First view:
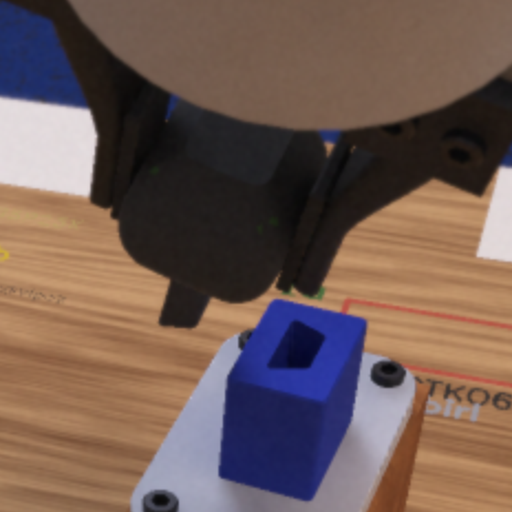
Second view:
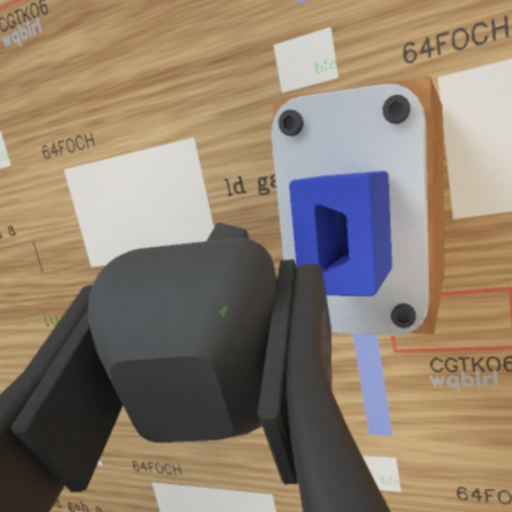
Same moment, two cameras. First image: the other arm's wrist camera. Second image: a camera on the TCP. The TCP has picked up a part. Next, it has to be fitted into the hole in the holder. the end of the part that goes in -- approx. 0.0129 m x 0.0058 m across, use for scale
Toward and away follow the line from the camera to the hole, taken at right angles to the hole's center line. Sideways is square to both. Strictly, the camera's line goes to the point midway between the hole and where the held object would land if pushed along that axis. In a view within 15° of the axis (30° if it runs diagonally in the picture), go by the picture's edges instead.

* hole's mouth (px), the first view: (298, 347)
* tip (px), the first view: (189, 302)
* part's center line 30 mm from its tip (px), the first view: (227, 181)
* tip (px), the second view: (237, 250)
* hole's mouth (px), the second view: (332, 238)
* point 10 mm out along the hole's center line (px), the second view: (315, 248)
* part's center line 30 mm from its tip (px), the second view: (196, 349)
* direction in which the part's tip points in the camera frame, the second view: [0.06, -0.50, 0.86]
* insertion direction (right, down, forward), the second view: [0.33, -0.25, 0.91]
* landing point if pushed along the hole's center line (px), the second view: (248, 245)
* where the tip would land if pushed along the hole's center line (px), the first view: (187, 325)
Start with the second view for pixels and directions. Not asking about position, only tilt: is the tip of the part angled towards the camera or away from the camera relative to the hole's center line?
away
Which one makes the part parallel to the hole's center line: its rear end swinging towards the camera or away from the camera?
away
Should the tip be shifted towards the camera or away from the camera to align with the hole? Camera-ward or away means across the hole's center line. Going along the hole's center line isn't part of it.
towards
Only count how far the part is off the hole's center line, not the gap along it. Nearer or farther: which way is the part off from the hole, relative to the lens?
Farther
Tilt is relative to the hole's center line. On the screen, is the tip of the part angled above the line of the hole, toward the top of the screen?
Yes
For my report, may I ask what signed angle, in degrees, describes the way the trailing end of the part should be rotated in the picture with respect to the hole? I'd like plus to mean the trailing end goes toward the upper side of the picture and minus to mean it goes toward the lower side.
+21°
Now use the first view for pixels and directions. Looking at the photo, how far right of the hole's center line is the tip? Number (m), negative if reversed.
-0.018
